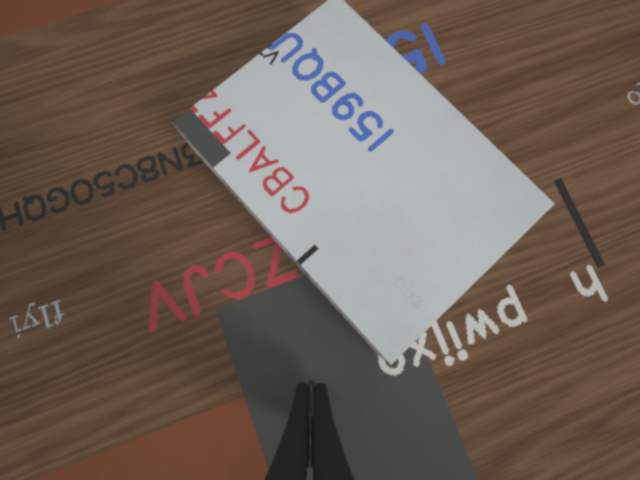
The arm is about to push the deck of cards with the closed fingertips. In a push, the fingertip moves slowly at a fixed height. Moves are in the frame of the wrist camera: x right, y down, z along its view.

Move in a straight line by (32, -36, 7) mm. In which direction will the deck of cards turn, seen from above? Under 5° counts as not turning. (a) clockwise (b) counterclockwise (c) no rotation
b

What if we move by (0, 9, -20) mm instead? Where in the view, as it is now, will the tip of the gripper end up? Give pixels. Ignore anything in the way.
(309, 469)

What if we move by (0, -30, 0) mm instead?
(311, 307)
